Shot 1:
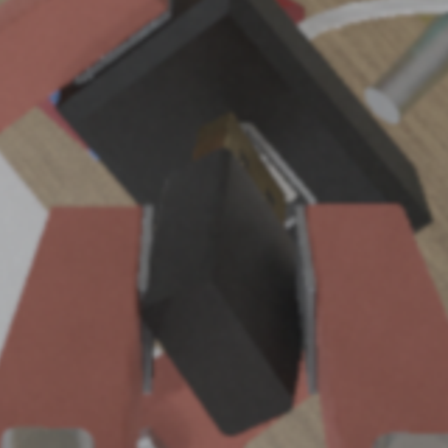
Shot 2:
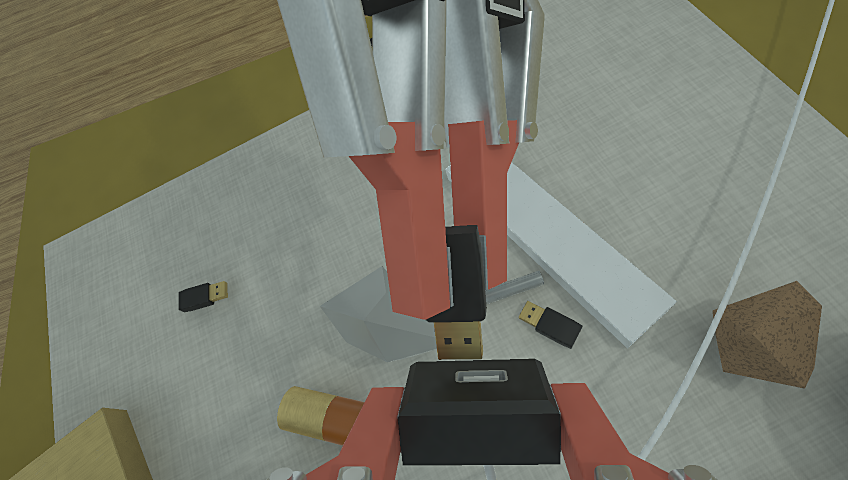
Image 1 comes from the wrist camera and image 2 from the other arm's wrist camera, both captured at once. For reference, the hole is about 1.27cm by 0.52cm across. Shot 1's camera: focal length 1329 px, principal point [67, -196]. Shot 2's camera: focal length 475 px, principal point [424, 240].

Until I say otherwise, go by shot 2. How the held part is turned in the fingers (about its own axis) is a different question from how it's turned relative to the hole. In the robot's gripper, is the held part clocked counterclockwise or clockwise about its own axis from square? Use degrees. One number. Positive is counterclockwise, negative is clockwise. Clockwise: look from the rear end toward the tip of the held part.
31
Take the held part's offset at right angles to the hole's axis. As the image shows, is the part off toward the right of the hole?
No
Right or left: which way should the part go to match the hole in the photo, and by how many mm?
Right, 5.2 mm
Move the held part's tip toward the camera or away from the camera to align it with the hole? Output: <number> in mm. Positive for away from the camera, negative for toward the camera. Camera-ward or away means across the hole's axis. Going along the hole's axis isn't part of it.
-1.2
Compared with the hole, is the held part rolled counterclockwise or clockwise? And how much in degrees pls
6 degrees clockwise
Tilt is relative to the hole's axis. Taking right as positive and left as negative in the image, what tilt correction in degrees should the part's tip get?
-2°
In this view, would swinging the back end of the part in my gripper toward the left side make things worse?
Yes
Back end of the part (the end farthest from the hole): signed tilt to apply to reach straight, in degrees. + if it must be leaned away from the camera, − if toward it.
5°
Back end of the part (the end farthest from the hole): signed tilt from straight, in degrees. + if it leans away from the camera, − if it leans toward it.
-5°
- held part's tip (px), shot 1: [243, 161]
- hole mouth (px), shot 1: [261, 177]
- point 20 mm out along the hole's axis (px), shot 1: [270, 270]
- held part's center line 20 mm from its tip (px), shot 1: [230, 260]
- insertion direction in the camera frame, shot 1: [0.10, -0.21, 0.97]
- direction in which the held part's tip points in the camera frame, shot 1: [0.19, -0.24, 0.95]
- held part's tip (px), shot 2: [460, 355]
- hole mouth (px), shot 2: [481, 376]
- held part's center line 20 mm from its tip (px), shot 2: [453, 287]
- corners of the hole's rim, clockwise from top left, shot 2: [457, 372], [504, 371], [505, 380], [457, 381]
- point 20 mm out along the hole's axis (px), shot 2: [477, 305]
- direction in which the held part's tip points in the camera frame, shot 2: [0.11, 0.95, 0.28]
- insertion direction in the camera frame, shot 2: [0.07, 0.98, 0.19]
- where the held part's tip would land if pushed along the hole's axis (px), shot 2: [461, 374]
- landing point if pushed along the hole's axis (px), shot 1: [241, 139]
